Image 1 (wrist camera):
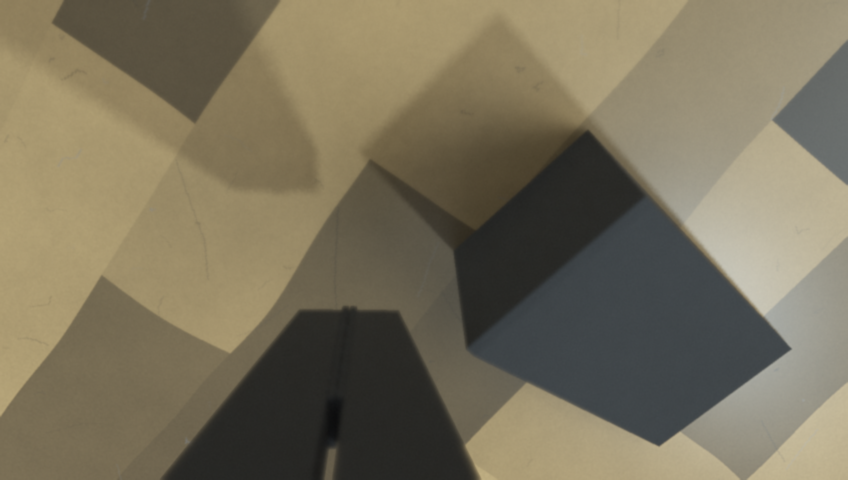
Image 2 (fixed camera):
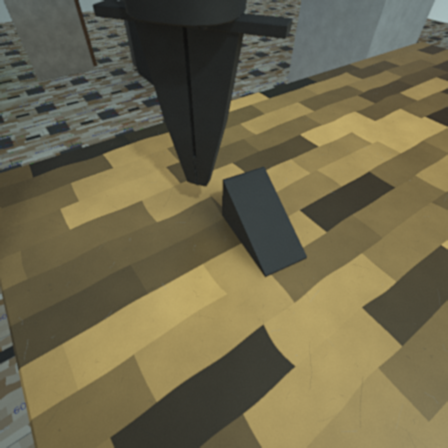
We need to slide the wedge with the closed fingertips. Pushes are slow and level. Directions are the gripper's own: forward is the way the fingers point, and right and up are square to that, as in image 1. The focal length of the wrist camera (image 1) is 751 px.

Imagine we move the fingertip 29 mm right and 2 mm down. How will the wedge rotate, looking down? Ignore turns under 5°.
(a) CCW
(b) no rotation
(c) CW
b

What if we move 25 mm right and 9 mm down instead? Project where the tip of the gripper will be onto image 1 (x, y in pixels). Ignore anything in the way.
[484, 372]

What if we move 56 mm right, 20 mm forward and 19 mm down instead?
[613, 361]

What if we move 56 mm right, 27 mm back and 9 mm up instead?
[721, 368]
